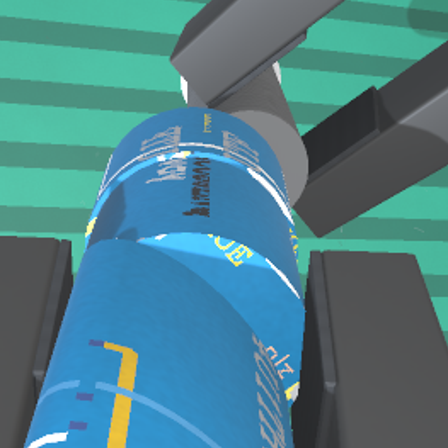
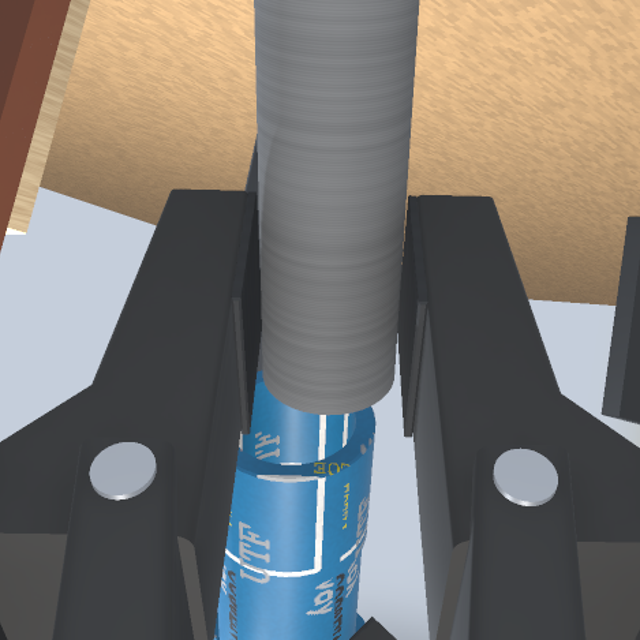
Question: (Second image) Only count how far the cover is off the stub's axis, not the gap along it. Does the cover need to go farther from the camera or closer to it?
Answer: Closer to the camera, by 6.1 mm.
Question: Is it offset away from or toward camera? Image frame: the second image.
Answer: Away
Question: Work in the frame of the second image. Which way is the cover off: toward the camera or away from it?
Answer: Away from the camera, 6.1 mm.
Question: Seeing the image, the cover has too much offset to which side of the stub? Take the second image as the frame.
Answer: The left
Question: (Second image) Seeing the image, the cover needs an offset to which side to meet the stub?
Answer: The right
